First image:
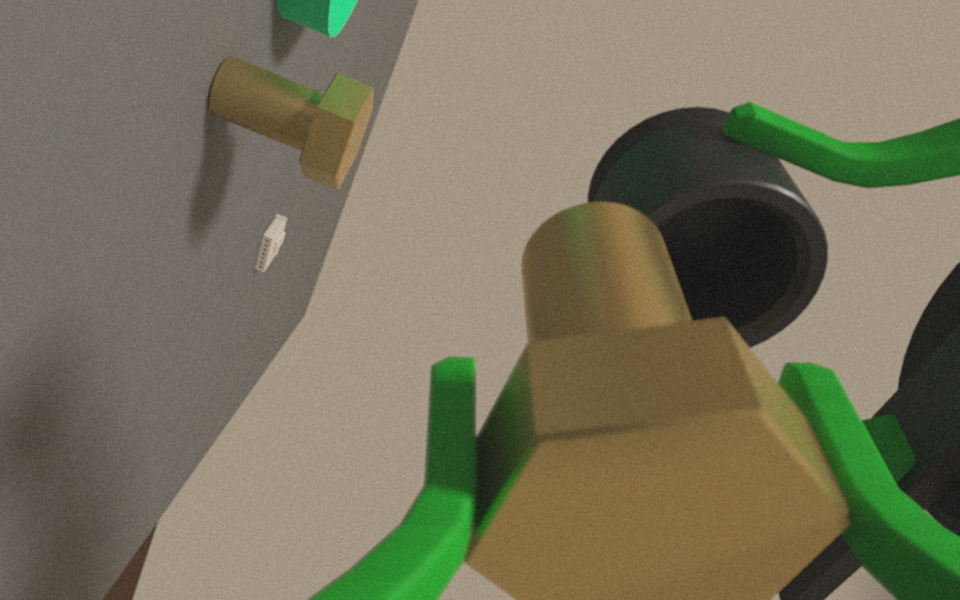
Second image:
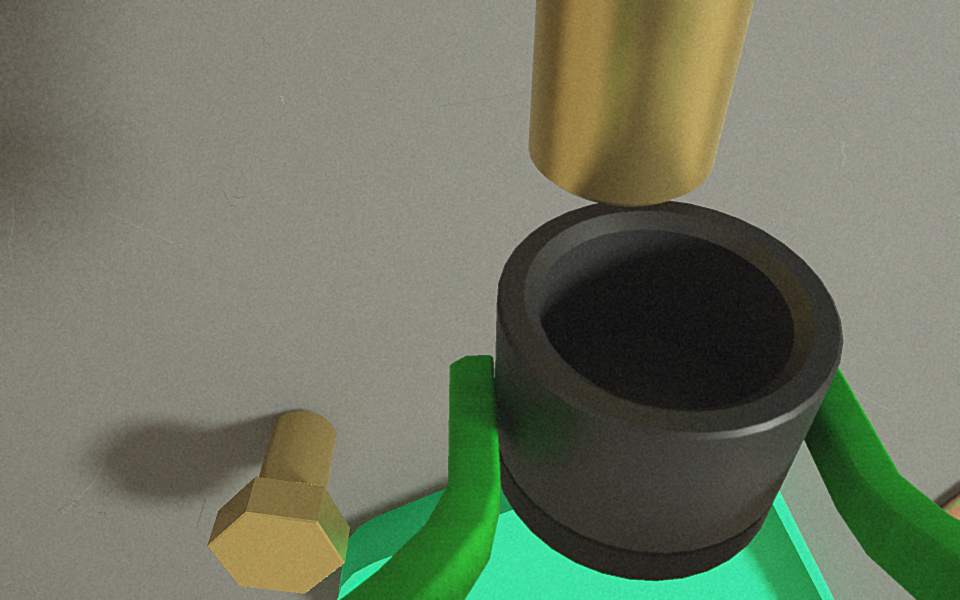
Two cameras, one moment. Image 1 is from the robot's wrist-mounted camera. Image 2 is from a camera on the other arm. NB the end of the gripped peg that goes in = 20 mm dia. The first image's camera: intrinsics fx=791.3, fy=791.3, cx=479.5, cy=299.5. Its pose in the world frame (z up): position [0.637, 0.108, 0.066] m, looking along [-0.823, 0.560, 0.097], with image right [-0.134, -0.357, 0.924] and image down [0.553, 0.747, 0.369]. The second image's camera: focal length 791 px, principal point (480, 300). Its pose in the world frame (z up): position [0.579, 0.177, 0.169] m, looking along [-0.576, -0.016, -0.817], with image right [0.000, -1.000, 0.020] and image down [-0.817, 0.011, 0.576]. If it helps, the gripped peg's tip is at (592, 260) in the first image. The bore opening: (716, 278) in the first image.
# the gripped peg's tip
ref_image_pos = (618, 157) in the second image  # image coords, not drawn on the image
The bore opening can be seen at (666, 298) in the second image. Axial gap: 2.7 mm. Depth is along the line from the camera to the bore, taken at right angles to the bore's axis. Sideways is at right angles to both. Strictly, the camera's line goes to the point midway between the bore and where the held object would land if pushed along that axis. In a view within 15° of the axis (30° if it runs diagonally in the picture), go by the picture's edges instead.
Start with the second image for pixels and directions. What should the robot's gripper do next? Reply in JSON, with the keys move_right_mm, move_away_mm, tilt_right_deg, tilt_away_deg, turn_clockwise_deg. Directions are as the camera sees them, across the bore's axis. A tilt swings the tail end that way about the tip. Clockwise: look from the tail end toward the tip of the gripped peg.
{"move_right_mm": 7.2, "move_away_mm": -18.3, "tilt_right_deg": 0, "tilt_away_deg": 0, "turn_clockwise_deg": 0}
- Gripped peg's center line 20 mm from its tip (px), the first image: (612, 354)
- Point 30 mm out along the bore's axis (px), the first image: (780, 427)
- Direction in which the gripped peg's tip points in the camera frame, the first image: [-0.01, -0.60, 0.80]
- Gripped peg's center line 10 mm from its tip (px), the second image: (631, 73)
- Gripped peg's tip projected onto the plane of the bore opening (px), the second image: (615, 177)
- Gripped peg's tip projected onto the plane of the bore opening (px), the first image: (589, 249)
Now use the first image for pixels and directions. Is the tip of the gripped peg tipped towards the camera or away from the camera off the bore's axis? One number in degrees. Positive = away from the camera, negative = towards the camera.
0
